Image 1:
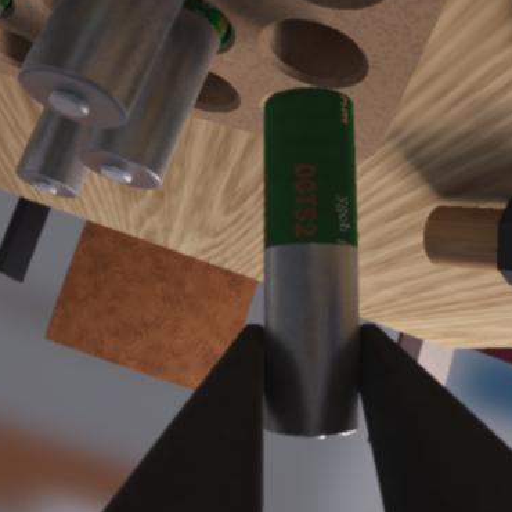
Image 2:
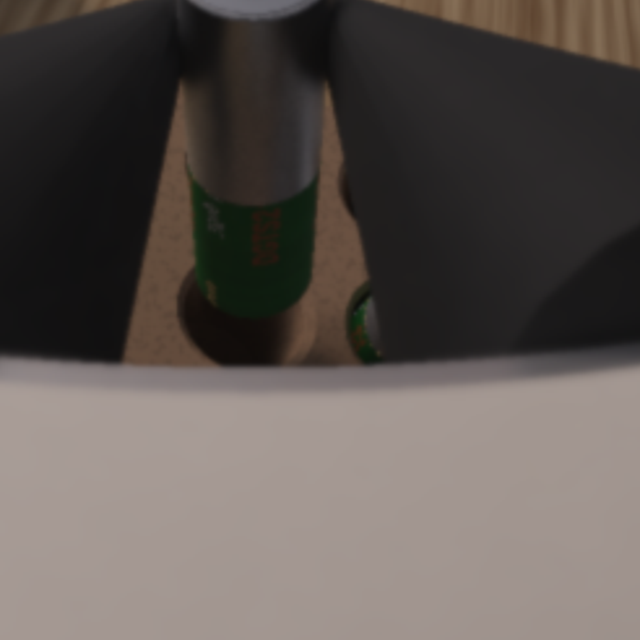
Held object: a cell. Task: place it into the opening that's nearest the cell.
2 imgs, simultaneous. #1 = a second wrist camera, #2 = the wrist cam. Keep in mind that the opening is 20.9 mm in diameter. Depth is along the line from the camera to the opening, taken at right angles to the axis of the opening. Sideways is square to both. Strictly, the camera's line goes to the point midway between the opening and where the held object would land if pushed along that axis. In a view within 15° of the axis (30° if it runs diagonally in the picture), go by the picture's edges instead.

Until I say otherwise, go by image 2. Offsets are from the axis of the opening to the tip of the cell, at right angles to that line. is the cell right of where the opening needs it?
no
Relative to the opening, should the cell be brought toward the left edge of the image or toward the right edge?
It should be brought toward the right edge.
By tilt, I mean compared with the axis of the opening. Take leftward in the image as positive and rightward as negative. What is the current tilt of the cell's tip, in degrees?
-18°
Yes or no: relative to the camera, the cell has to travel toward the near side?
Yes
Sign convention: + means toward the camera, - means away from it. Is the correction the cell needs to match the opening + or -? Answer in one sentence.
The correction is +.
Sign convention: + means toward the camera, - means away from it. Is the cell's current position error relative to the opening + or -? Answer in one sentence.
The error is -.
